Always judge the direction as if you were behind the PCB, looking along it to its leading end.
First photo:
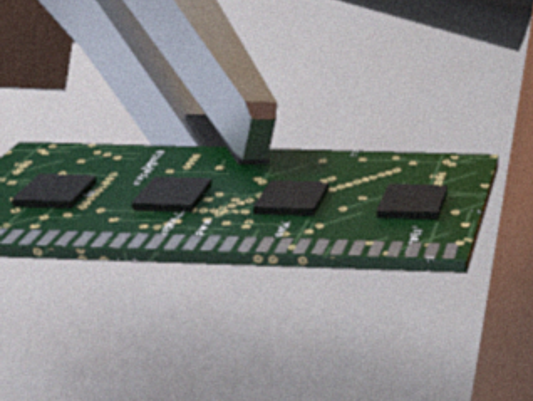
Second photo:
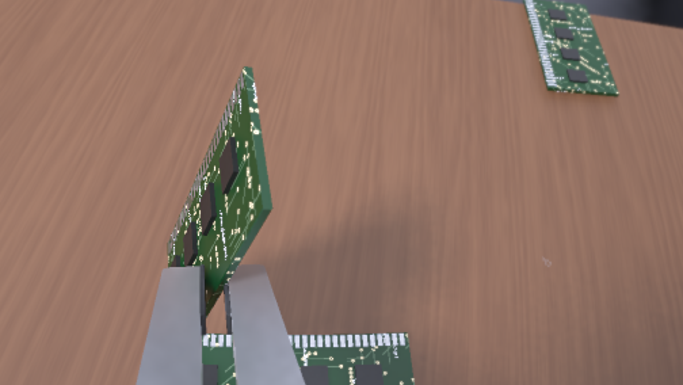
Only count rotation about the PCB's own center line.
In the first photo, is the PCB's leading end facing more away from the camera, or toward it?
Toward

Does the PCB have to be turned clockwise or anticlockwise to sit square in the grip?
Anticlockwise

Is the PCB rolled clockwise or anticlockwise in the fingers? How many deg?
16.7° clockwise
